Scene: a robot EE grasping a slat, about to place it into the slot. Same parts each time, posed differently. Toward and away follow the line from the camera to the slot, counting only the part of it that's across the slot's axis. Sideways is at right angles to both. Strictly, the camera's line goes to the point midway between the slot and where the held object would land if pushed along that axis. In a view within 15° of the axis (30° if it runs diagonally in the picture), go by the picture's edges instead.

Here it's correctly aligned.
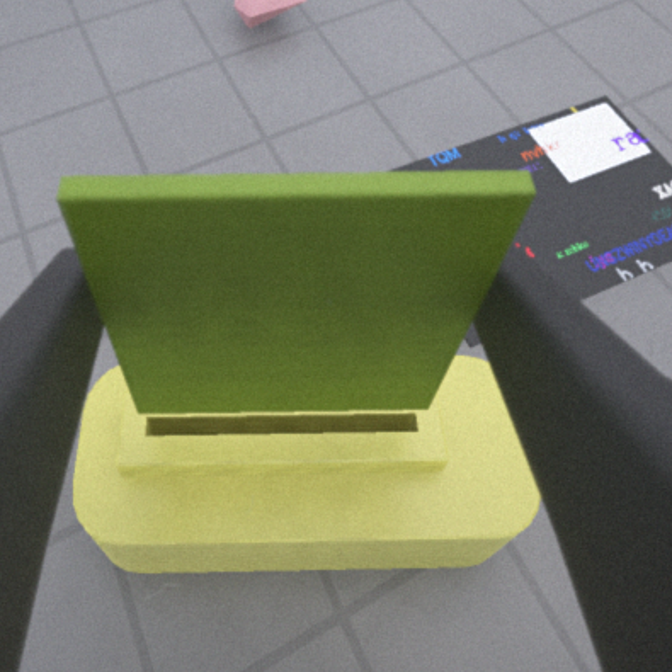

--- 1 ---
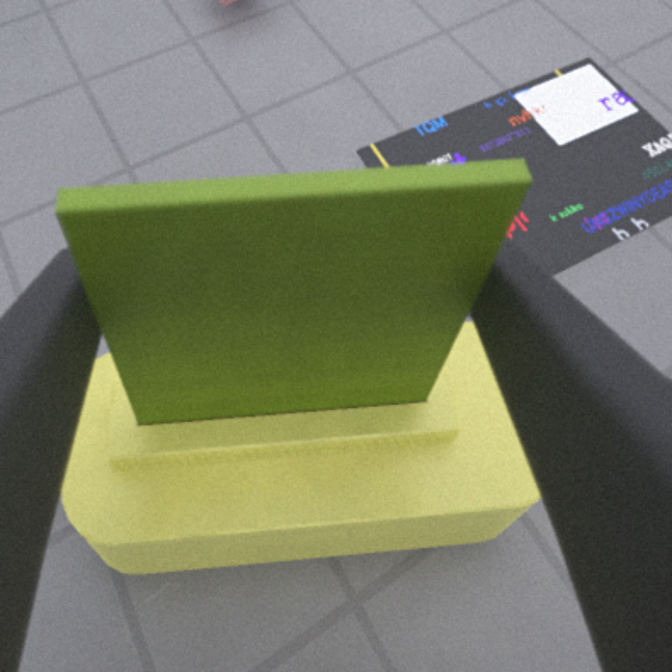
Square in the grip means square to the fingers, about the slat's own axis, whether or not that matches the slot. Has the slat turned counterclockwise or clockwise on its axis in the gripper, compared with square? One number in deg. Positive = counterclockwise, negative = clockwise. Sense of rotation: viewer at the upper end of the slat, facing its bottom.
4
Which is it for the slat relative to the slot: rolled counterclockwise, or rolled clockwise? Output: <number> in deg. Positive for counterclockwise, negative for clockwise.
0
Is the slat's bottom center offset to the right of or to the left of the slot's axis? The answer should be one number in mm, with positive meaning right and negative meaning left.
0.0
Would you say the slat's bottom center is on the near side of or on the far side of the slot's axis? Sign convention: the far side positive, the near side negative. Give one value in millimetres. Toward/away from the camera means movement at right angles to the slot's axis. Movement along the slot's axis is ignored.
0.0
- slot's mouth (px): [283, 403]

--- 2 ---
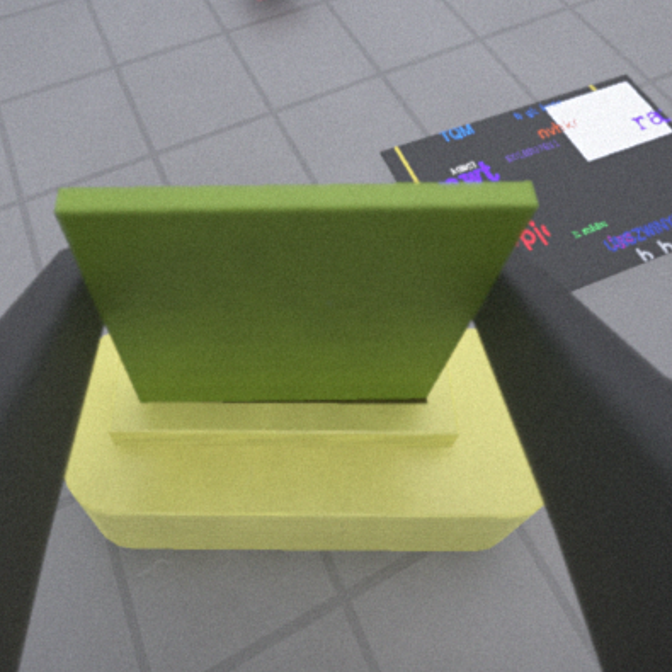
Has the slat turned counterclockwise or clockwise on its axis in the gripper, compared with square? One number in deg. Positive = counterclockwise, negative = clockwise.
0
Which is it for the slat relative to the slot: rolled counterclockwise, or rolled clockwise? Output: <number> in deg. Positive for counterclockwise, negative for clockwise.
1
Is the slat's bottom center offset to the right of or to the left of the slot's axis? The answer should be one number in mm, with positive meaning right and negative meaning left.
0.0
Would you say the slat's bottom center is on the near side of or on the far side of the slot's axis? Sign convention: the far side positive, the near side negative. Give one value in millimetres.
0.1
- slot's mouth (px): [283, 393]

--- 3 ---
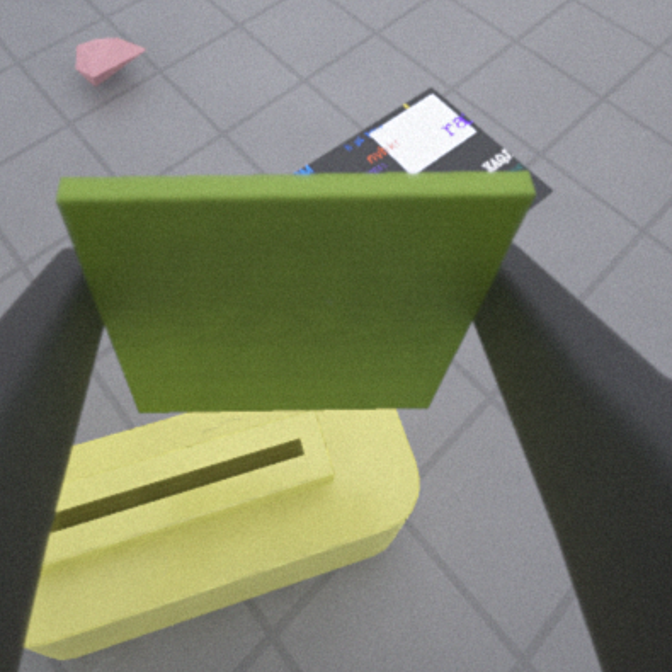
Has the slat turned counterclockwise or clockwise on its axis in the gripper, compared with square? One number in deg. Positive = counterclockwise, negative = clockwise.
0
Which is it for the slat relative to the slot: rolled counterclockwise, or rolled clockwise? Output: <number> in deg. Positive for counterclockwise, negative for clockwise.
-15
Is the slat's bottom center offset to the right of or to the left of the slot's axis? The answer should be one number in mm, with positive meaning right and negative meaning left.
19.6
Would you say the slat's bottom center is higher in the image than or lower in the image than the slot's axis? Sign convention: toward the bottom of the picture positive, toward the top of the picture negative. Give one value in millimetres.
-6.0
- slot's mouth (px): [180, 483]

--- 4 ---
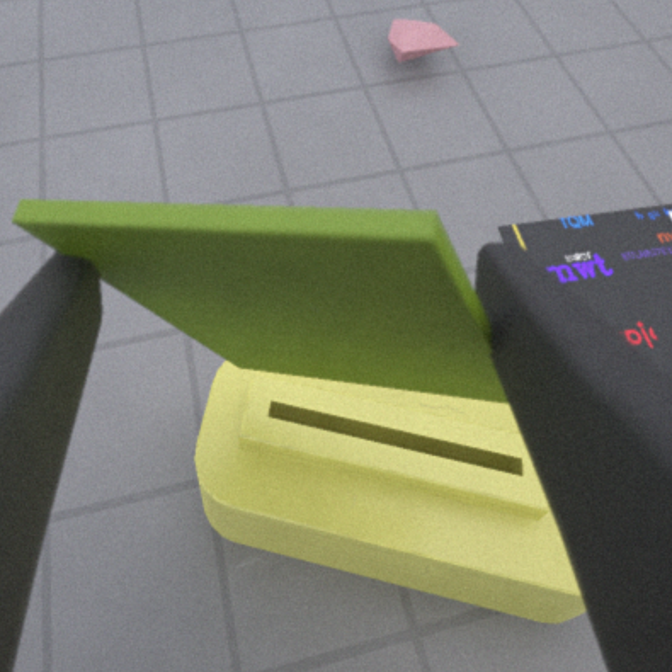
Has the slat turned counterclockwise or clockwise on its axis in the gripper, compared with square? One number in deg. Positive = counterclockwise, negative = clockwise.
-13
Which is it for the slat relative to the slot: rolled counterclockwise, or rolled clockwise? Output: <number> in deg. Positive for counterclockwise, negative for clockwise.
-1
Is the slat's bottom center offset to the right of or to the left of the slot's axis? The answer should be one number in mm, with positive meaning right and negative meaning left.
-7.4
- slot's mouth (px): [392, 437]

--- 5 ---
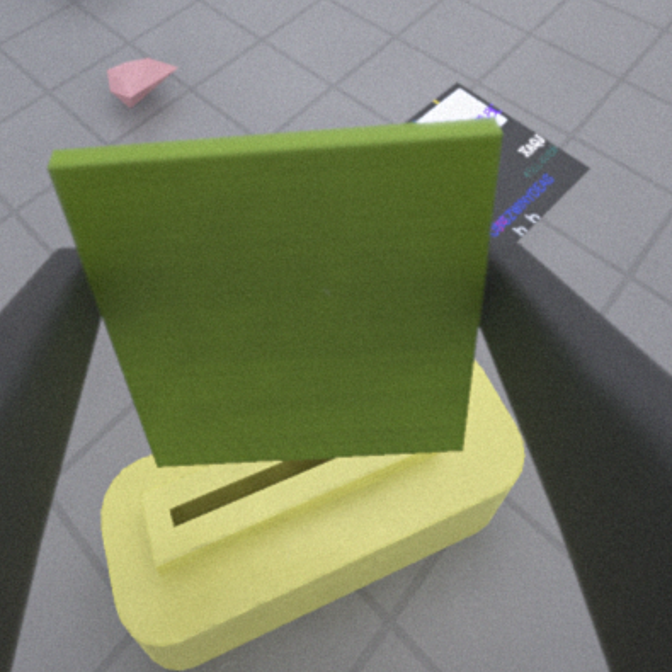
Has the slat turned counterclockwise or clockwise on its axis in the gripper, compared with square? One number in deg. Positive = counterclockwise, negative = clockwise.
-1
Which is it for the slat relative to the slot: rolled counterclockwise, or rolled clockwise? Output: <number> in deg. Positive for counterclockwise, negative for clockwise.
-20
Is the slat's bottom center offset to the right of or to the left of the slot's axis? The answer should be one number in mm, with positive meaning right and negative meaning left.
2.4
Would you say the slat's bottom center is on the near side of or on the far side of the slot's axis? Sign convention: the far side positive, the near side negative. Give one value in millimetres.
-6.1
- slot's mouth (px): [294, 466]

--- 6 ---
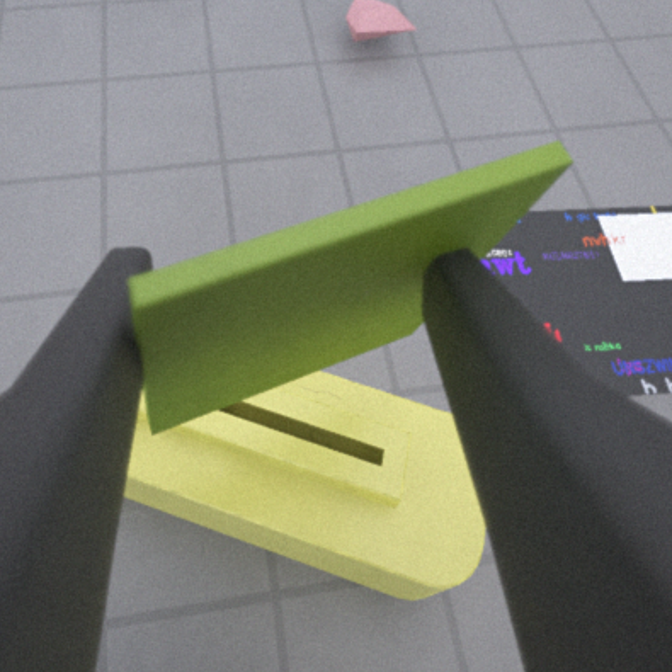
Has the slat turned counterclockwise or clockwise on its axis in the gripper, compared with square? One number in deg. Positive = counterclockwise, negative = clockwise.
20
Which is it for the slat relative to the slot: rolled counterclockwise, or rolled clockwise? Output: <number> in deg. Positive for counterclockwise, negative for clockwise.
38
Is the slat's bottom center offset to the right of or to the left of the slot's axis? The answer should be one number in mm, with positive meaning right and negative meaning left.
2.9
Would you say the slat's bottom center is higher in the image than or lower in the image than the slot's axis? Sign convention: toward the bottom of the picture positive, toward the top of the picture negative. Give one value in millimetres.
-0.3
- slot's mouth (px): [263, 417]

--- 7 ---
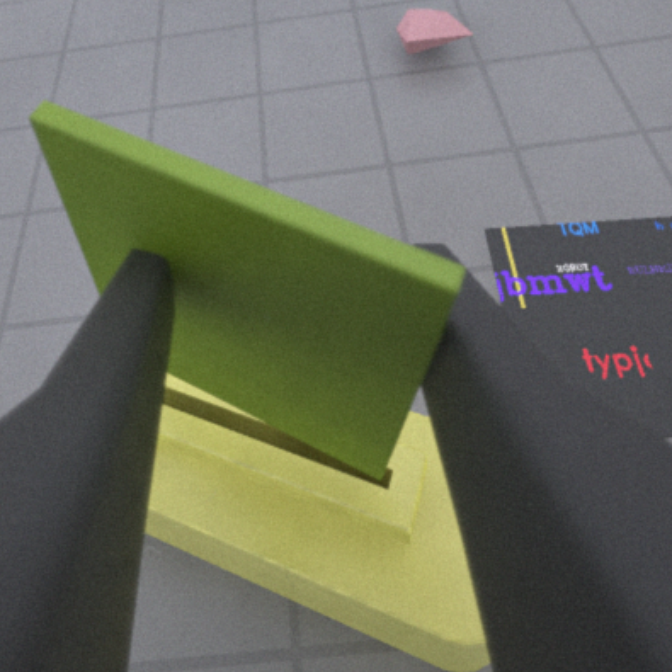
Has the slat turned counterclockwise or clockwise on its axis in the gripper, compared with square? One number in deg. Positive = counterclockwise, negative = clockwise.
-26
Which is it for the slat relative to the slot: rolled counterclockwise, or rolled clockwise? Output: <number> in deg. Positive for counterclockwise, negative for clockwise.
-4
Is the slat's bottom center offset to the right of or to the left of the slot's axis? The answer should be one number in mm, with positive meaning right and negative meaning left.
0.1
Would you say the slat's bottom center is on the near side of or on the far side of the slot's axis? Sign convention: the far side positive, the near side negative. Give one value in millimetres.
0.1
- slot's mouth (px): [257, 430]
